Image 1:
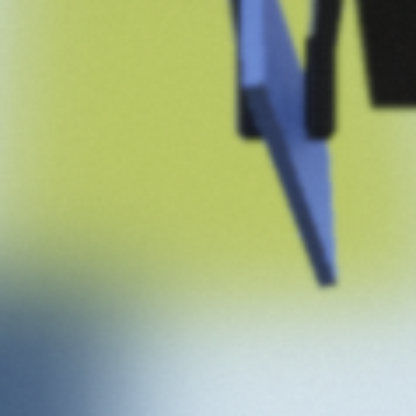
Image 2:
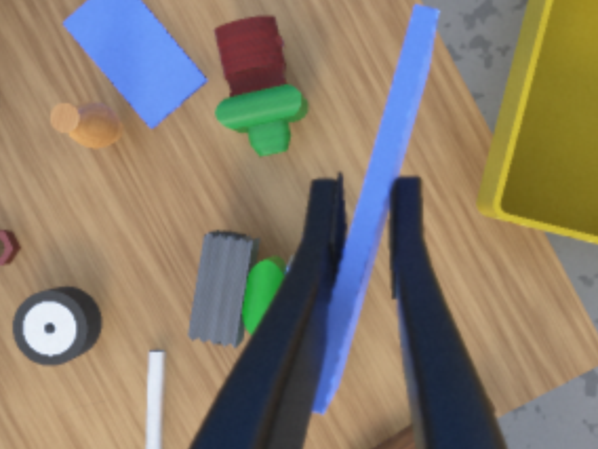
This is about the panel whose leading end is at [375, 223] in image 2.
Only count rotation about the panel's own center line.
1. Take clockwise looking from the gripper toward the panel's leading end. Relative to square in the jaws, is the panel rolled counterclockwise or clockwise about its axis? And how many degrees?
Clockwise, 17.2°
